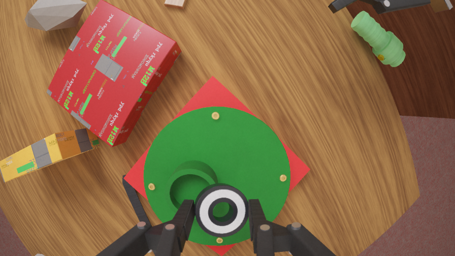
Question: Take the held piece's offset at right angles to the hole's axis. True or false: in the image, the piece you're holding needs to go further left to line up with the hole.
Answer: True
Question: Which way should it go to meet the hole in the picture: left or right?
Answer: Left
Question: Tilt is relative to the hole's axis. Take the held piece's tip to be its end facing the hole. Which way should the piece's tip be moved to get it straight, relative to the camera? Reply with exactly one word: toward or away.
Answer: toward
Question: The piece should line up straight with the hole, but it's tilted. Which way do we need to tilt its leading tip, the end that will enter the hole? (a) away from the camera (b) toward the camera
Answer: b
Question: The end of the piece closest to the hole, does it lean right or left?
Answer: It leans left.
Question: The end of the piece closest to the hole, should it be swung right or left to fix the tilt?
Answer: It should be swung right.
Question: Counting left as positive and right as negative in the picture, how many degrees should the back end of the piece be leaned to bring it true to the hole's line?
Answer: 8°
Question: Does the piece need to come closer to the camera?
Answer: No.
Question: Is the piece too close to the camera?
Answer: Yes.
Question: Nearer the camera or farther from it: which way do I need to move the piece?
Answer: Farther from it.
